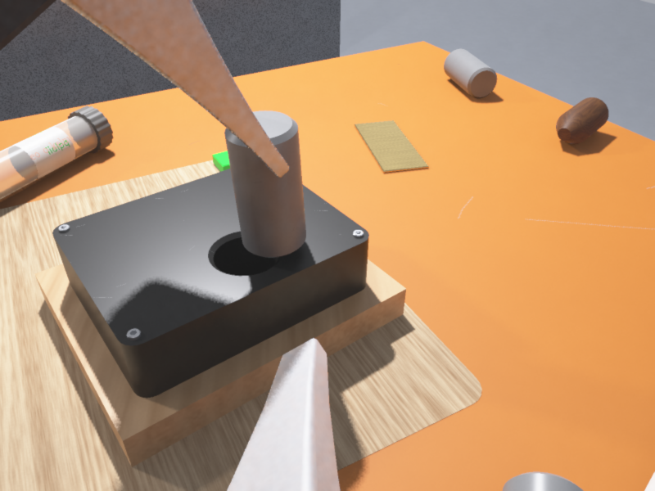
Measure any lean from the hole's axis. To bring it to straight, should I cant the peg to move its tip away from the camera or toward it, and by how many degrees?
Tip toward the camera, 2°
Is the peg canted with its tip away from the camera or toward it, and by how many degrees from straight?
Tip away from the camera, 2°
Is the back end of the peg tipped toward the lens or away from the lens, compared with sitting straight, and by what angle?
Toward the lens, 2°
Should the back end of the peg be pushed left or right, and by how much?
Right, 3°
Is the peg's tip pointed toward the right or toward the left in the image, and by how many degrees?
Toward the right, 3°
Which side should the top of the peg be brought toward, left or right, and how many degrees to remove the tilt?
Right, 3°
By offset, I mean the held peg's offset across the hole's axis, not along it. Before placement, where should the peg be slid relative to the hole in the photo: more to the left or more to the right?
It should be slid more to the left.
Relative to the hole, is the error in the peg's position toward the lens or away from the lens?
Away from the lens
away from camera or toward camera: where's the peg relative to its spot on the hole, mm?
away from camera, 2.8 mm
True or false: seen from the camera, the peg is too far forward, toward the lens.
False
